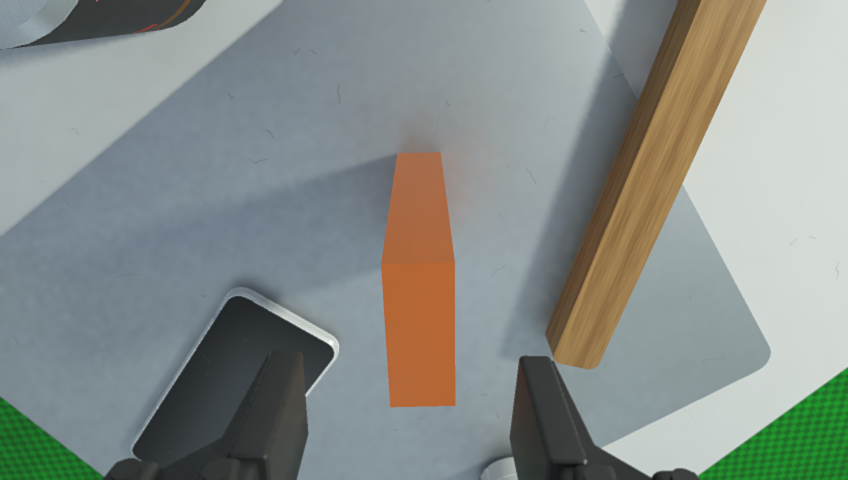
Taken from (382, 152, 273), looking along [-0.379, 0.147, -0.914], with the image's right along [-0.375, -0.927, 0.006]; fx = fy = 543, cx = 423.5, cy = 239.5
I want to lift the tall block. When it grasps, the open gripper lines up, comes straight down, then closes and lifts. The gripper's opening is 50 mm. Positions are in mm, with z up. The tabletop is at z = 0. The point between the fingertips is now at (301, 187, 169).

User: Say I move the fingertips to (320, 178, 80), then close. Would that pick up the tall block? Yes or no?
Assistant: Yes

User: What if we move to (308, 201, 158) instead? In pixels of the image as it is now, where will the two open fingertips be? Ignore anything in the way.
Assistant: (253, 363) and (447, 367)

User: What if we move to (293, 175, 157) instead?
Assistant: (372, 372) and (561, 376)

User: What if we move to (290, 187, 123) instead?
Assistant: (349, 326) and (502, 329)

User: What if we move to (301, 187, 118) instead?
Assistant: (336, 289) and (489, 293)

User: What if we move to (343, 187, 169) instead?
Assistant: (216, 249) and (452, 255)

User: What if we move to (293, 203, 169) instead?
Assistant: (264, 438) and (463, 441)
